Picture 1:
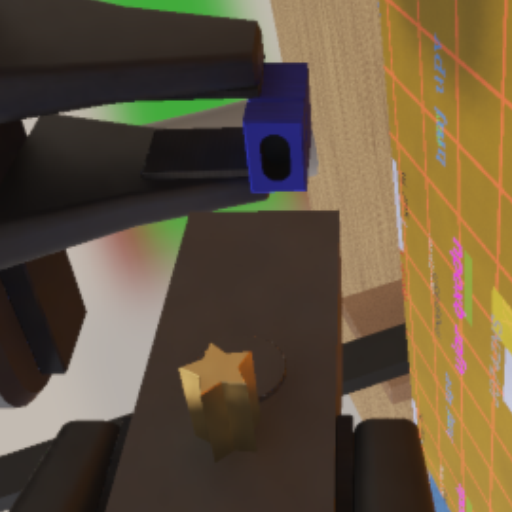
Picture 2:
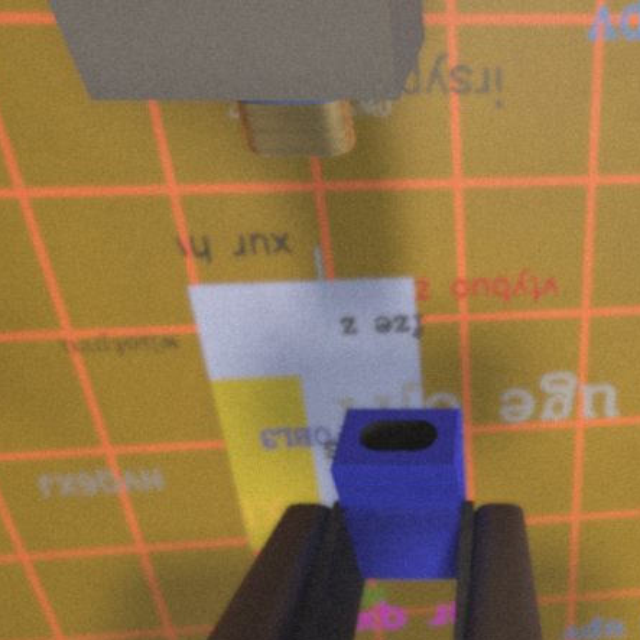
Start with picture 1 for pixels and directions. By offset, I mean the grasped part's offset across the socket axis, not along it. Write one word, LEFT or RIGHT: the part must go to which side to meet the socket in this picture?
LEFT
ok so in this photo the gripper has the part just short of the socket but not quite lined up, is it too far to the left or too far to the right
too far to the right
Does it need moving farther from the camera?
Yes.
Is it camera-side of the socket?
Yes.
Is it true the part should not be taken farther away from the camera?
No
